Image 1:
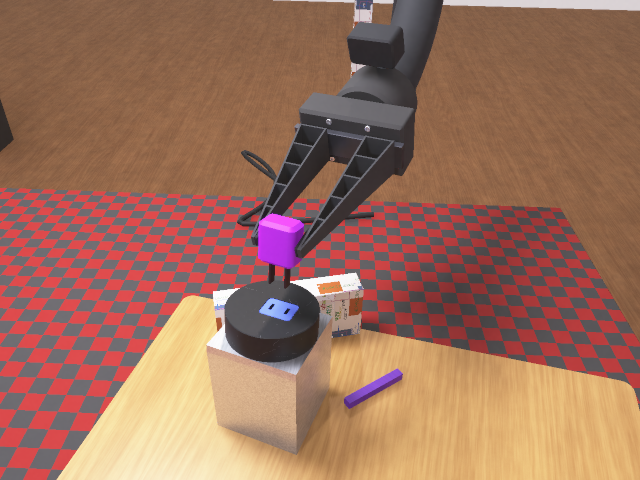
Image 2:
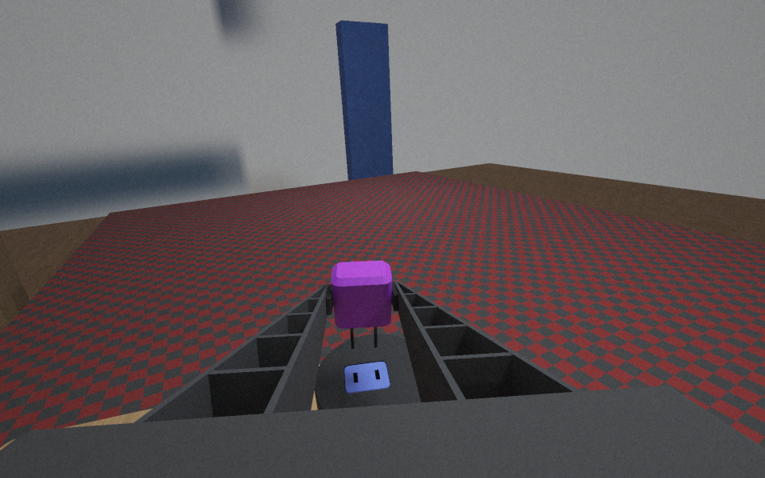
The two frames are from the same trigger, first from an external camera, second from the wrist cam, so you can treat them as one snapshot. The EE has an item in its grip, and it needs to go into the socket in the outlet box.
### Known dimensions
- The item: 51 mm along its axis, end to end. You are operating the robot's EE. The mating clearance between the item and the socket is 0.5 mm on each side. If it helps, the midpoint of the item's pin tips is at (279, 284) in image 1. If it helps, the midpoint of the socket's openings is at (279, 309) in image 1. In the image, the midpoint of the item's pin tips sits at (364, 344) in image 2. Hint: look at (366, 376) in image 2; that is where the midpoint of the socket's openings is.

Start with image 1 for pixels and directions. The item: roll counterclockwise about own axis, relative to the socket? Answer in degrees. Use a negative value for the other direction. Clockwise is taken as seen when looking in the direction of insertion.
-4
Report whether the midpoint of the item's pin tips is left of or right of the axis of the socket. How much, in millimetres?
left, 0.5 mm
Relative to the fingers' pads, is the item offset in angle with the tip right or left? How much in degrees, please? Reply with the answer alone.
0 degrees
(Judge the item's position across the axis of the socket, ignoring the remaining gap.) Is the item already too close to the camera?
Yes
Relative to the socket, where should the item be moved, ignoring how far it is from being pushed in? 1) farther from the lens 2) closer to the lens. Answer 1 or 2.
1
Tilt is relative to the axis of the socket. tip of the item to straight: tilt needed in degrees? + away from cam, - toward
+5°
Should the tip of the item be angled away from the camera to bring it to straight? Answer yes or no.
yes
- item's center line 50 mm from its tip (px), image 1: (281, 221)
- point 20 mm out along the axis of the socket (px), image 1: (279, 287)
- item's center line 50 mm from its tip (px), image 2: (361, 270)
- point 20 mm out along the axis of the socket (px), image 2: (364, 349)
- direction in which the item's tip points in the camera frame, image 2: [0.00, 0.87, 0.50]
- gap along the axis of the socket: 22.9 mm
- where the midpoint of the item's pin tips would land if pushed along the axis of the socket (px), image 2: (366, 374)
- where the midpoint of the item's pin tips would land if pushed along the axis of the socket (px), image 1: (278, 309)
